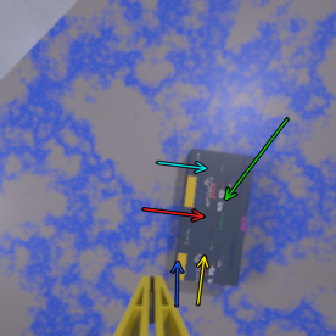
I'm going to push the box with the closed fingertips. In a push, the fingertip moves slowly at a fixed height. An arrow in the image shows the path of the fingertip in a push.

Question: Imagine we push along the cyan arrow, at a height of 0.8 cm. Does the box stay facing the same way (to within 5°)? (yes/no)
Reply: no
